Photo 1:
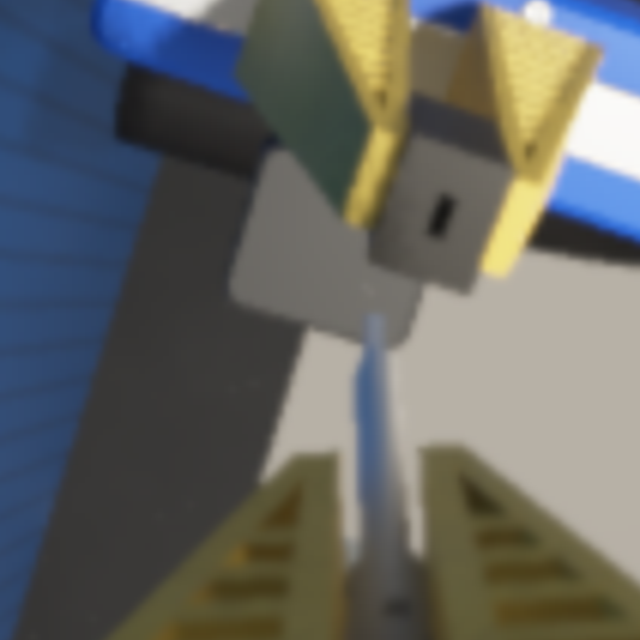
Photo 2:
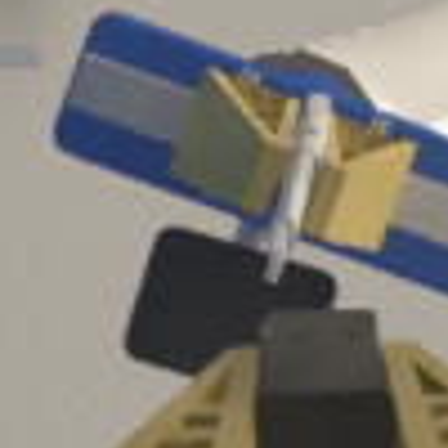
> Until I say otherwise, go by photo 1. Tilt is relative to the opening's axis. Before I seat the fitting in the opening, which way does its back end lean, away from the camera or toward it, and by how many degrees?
Away from the camera, by 11.7 degrees.
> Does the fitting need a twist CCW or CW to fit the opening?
It needs a 14.1° twist CW.
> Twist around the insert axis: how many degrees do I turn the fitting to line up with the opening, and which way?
14.1°, clockwise
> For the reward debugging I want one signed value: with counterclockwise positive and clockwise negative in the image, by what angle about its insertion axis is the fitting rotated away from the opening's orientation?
14.1°
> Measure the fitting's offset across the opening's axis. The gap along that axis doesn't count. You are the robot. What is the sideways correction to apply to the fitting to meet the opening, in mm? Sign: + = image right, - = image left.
+8.1 mm
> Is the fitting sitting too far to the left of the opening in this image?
Yes
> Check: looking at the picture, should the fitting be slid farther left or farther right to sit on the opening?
Farther right
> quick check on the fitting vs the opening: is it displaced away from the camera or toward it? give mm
away from the camera, 3.6 mm
